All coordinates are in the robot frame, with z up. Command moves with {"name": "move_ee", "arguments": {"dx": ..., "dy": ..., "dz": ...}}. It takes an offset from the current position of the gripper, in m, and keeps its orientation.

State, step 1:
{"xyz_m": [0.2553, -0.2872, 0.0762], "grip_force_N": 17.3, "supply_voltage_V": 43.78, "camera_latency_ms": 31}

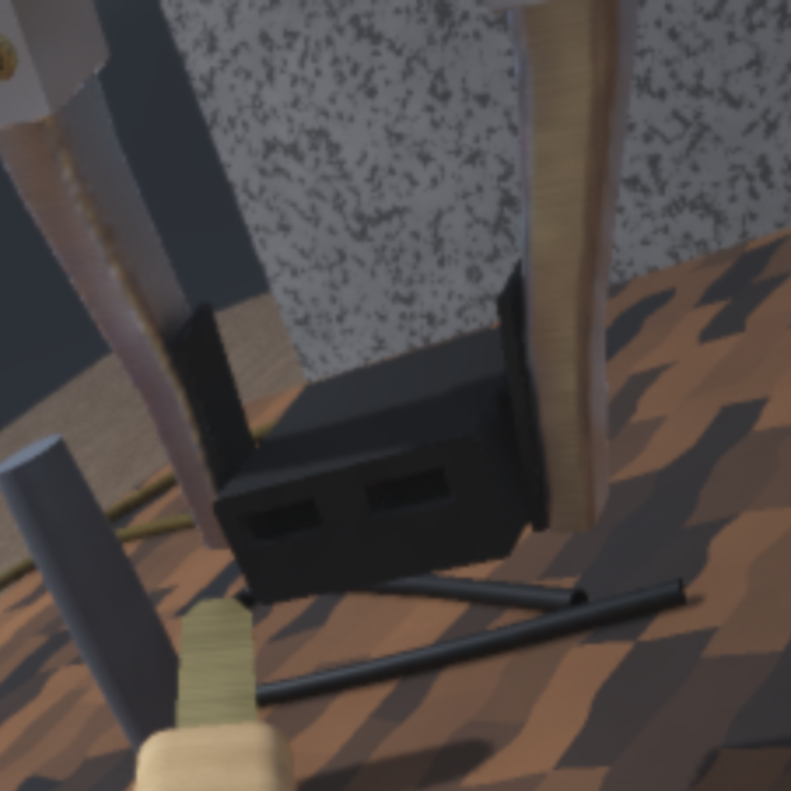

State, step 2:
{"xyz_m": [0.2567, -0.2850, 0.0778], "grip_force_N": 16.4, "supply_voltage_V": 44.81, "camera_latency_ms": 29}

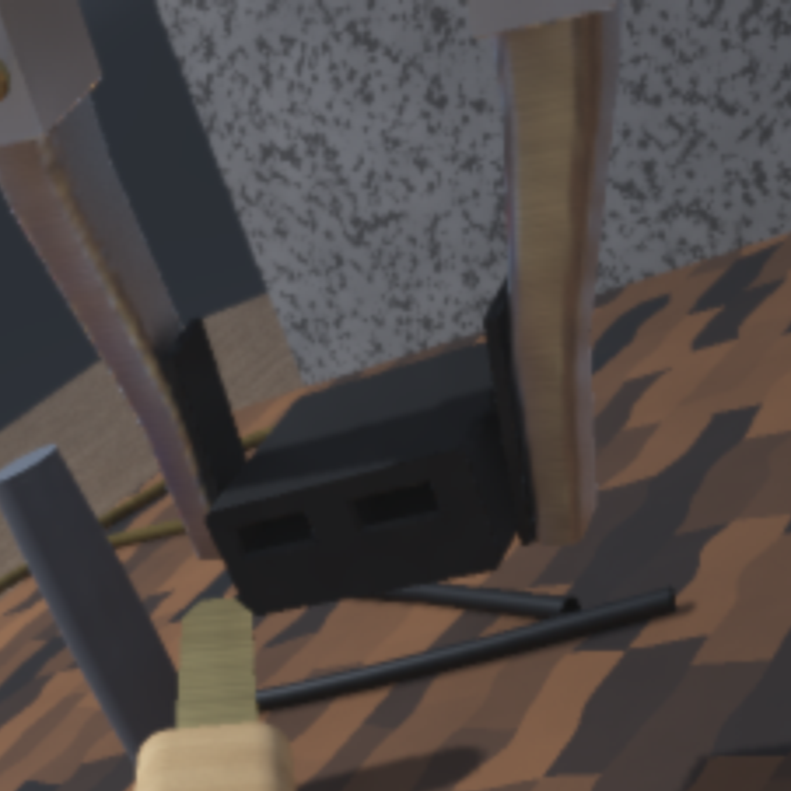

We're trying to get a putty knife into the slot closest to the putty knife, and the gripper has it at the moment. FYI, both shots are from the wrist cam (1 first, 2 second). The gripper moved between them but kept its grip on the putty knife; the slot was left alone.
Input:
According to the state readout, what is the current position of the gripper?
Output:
[0.2567, -0.2850, 0.0778]
